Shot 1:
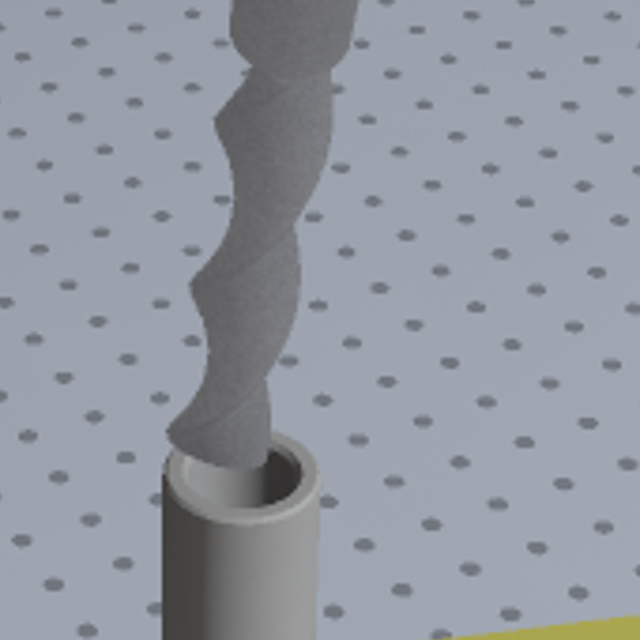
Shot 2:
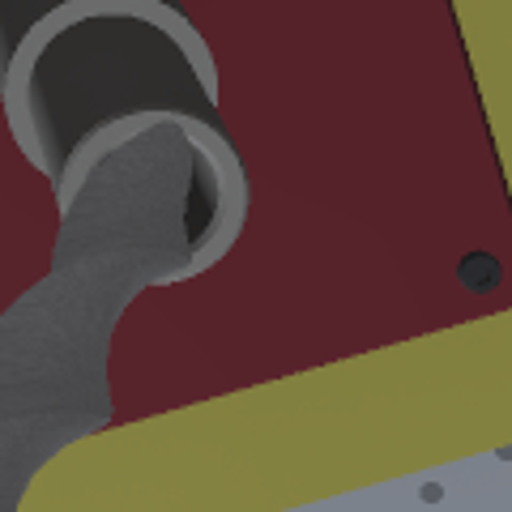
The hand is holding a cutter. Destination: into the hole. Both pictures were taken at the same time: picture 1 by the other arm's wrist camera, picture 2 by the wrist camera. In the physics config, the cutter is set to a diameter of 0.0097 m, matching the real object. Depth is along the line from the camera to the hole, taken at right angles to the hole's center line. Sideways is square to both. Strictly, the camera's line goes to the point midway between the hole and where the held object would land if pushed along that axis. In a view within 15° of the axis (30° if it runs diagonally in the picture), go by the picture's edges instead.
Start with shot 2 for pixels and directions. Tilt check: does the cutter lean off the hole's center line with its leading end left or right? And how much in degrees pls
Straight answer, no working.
Right, 21°

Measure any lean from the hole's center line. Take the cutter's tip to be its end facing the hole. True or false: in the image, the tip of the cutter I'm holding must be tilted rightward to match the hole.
False

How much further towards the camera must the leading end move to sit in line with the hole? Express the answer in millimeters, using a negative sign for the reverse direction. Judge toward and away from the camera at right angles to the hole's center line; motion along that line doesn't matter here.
-2.2

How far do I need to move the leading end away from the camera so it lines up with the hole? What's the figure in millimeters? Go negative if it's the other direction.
+2.2

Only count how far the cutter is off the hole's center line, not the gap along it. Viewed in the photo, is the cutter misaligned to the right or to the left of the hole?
Right

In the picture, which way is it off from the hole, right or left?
right

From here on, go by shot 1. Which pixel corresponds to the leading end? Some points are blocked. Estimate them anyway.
(216, 445)

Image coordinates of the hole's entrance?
(242, 471)

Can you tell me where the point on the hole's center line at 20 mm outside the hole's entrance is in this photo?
(246, 295)

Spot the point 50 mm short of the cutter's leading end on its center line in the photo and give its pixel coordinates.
(273, 125)

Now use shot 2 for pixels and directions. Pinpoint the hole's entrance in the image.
(155, 196)

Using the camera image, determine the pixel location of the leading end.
(162, 177)

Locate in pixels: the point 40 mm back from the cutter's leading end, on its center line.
(21, 425)

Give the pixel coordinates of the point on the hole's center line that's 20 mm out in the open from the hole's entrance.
(193, 285)

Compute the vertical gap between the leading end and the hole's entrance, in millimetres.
2.6 mm

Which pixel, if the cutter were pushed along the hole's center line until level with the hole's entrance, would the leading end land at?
(157, 166)

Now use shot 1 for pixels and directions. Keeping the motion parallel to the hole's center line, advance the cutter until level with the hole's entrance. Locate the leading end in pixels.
(216, 468)
